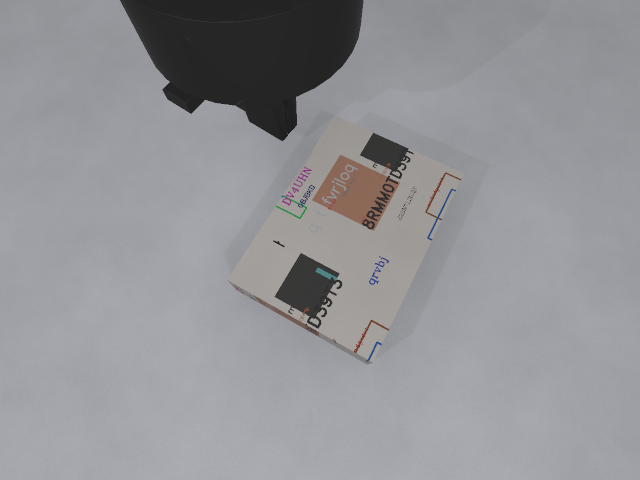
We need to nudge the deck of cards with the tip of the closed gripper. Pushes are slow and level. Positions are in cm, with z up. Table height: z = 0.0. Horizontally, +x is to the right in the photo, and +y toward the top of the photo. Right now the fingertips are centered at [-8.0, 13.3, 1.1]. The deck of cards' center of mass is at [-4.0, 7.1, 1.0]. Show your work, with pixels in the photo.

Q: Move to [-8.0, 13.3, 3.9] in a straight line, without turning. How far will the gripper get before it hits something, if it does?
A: Path of the gripper's tip: [272, 122] to [265, 83]
Height above the table: 1.1 cm to 3.9 cm
Nothing is in the way.
Answer: All the way
